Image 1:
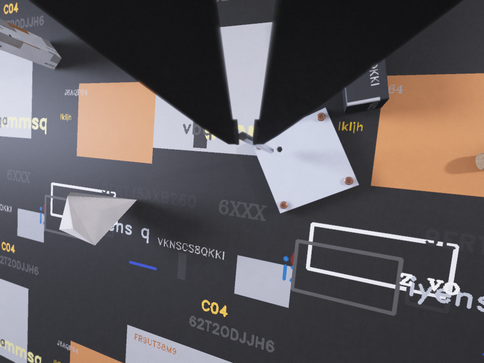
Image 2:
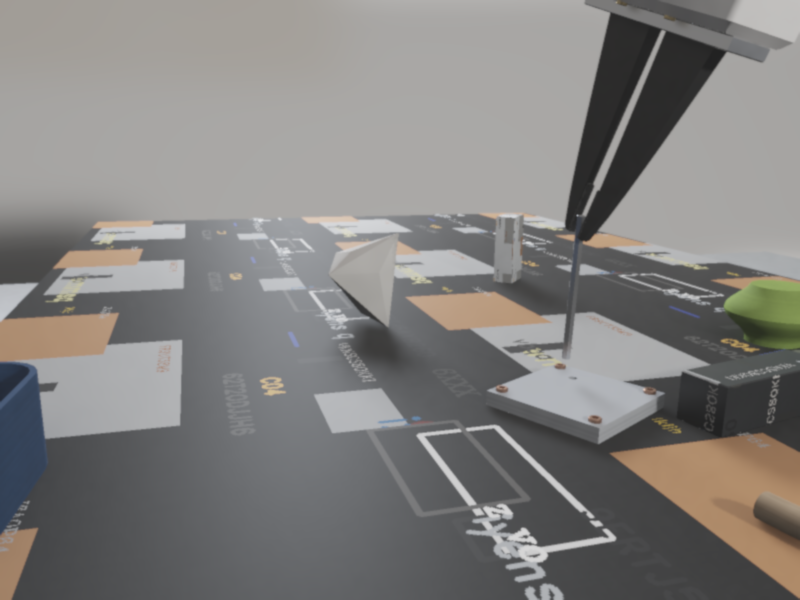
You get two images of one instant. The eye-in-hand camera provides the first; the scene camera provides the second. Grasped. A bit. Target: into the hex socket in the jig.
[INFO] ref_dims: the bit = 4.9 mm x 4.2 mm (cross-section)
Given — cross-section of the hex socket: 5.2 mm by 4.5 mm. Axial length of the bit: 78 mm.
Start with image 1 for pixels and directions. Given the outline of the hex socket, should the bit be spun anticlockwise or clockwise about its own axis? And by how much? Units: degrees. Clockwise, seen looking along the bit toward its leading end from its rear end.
Hard to tell from this view: probably between 10 degrees anticlockwise and 49 degrees anticlockwise. A closer look or another angle would help.
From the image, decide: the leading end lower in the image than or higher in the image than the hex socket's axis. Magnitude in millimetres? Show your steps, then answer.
Leading end at (271, 150), hex socket at (279, 149)
Gap along the axis ≈ 9.9 mm
Pushed straight in, it lands at (273, 151)
Its miss has a component of 2.3 px toward the bottom of the picture
Scale that way ≈ 1.21 px/mm
Offset = 2.3 / 1.21 = 1.9 mm
So: Lower, 1.9 mm
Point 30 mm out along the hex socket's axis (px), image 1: (271, 145)
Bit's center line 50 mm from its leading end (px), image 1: (256, 143)
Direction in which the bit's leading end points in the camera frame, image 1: [0.28, -0.03, 0.96]
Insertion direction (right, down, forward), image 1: [0.31, -0.05, 0.95]
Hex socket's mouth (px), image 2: (572, 378)
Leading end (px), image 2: (565, 358)
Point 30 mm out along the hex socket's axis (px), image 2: (576, 324)
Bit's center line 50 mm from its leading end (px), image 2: (575, 268)
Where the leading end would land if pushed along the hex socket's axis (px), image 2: (564, 375)
